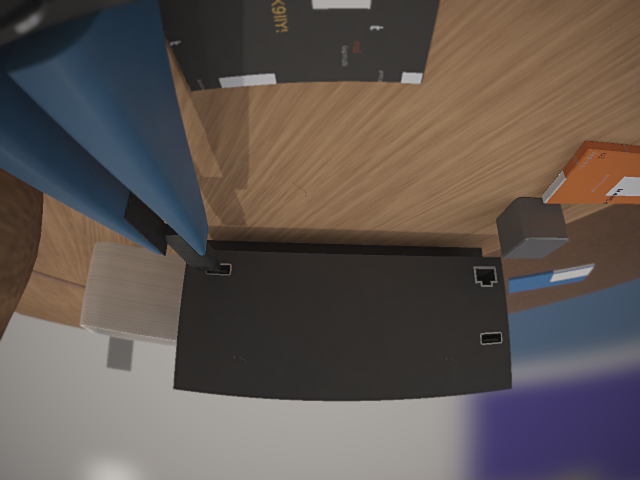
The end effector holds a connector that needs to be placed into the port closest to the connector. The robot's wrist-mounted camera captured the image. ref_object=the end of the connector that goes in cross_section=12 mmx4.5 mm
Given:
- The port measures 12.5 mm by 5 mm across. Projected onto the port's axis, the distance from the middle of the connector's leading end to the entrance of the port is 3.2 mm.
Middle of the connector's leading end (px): (209, 267)
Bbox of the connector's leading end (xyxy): [198, 262, 220, 271]
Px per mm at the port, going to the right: 1.8
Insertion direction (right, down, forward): [-0.01, 0.38, 0.93]
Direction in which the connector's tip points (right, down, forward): [0.00, 0.38, 0.92]
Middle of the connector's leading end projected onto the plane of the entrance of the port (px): (211, 268)
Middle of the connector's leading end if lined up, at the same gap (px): (217, 267)
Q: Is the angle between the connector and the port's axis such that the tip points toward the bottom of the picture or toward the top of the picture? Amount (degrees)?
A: 1 degree down
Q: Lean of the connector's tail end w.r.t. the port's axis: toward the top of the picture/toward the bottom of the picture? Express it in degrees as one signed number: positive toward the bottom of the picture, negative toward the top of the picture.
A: -1
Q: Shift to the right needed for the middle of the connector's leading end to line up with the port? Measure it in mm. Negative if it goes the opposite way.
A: 4.2
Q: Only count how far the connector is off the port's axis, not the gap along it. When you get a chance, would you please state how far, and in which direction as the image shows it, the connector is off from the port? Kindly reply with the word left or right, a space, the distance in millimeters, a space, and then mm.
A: left 4.2 mm
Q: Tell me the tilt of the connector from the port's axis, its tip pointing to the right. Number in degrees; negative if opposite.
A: 1
